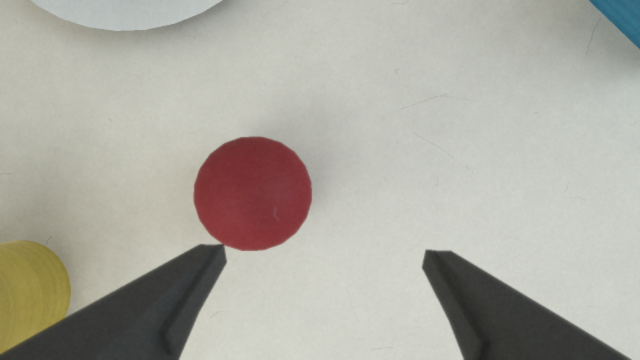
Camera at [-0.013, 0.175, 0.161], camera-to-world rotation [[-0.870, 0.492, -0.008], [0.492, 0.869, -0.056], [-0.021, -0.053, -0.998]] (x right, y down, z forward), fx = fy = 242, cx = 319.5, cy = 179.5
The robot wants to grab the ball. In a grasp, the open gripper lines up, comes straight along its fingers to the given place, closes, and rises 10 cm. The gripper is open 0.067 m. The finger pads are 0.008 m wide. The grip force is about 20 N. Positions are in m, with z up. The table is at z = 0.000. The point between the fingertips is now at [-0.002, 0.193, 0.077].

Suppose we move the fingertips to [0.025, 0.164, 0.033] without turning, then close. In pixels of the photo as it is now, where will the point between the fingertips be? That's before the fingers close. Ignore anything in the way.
[253, 211]

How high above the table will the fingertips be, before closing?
0.033 m

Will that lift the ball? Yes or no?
Yes

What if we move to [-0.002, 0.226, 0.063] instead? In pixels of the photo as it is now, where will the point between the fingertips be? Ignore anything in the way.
[365, 320]

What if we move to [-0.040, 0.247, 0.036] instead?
[443, 292]

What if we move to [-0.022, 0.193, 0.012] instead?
[352, 211]

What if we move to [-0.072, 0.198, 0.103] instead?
[593, 154]

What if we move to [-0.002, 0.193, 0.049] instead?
[324, 239]

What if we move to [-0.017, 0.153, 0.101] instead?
[298, 112]

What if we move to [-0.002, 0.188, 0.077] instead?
[317, 243]

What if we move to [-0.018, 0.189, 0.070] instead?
[357, 220]
